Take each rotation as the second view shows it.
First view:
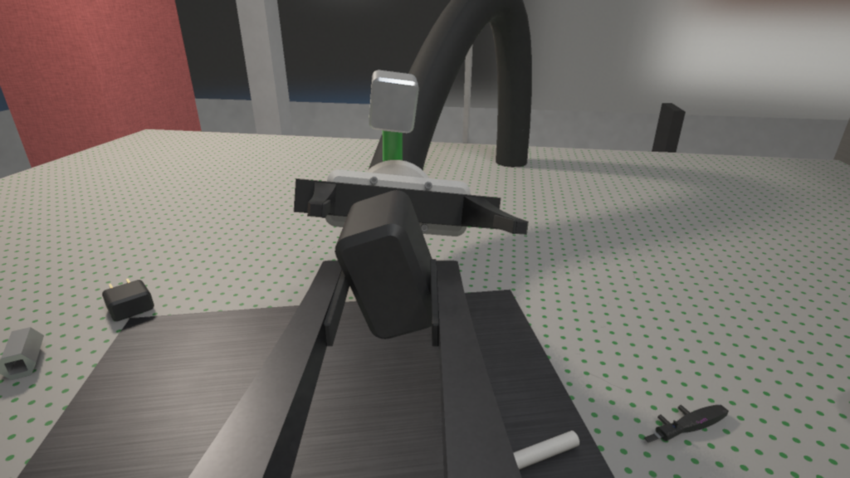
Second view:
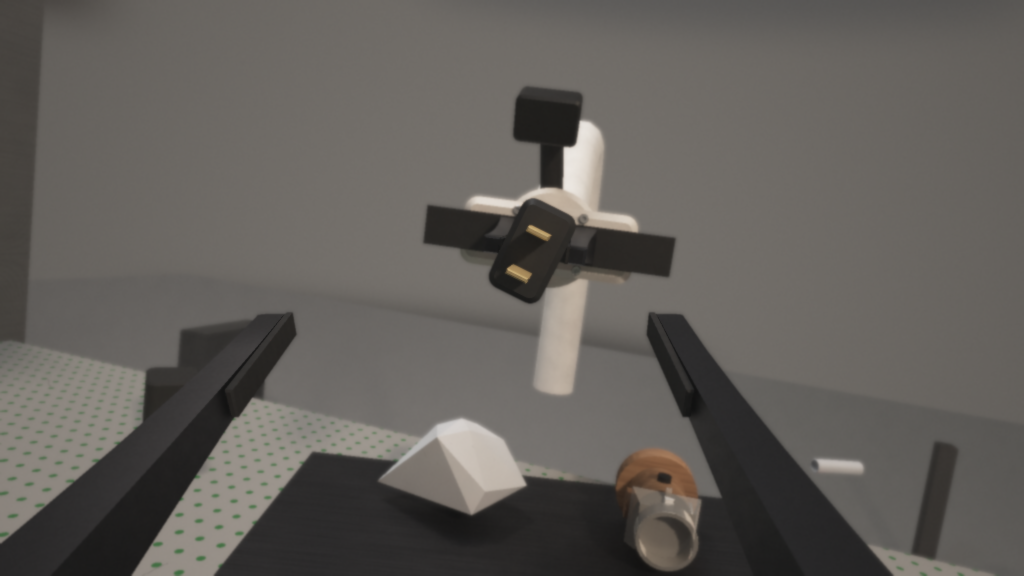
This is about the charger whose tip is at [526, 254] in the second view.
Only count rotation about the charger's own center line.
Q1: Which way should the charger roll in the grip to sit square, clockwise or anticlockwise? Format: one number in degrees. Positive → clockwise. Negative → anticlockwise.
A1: -19
